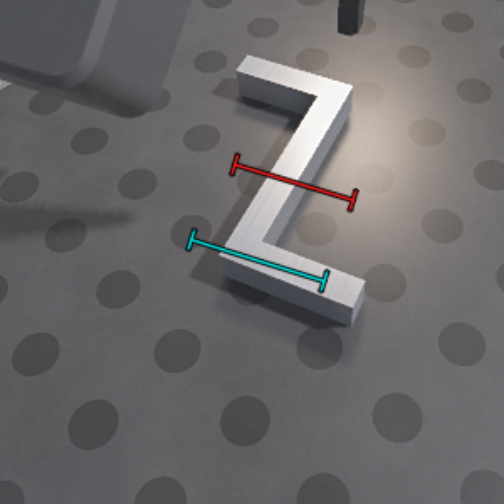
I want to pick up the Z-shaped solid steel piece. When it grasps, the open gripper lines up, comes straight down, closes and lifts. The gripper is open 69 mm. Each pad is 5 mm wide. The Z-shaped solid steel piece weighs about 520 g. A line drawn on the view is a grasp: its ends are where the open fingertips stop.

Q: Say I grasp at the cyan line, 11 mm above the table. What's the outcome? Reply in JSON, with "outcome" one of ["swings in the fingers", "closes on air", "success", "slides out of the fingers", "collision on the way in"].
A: {"outcome": "collision on the way in"}
